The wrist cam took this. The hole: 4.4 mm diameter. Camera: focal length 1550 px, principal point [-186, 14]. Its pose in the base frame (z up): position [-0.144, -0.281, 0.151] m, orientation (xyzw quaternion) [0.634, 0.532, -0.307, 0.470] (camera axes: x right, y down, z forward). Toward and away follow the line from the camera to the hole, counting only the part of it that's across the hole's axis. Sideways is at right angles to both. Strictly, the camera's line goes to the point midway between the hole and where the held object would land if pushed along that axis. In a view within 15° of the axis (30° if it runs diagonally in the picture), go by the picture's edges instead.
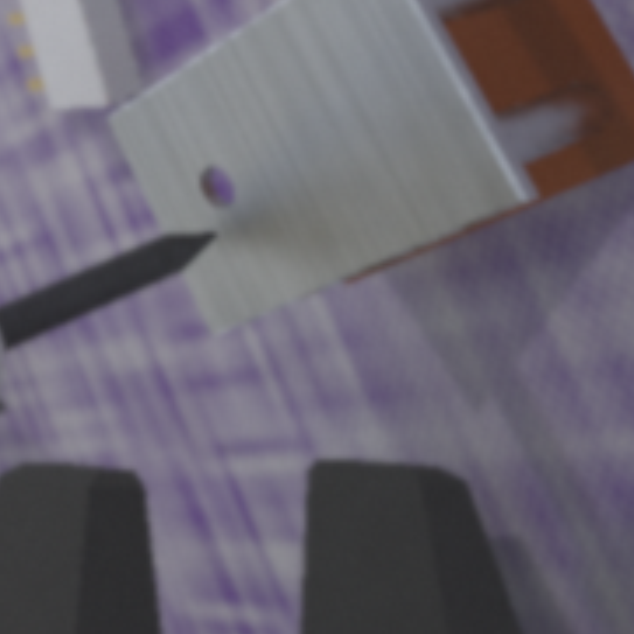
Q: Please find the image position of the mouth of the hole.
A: [216, 187]

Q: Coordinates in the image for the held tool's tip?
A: [215, 234]

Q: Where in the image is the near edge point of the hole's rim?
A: [231, 181]

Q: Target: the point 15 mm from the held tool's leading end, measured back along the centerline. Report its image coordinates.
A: [105, 283]

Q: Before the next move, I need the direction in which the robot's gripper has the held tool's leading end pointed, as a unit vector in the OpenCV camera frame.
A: [0.82, -0.23, 0.52]

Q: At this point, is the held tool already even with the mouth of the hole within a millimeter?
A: Yes

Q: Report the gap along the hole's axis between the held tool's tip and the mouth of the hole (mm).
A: 0

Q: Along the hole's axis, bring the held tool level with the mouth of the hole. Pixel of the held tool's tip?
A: [216, 233]

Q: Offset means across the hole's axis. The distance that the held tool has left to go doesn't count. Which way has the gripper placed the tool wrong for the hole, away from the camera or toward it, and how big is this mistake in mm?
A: Away from the camera, 3 mm.

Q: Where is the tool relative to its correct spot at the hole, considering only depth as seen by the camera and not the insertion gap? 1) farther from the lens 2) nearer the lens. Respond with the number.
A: 1

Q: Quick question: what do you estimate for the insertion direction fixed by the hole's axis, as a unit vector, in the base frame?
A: [0.08, -0.17, -0.98]

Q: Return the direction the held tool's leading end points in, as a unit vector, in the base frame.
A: [0.04, -0.16, -0.99]

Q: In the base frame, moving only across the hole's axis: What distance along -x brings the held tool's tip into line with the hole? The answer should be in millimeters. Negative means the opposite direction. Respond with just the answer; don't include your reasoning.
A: 5
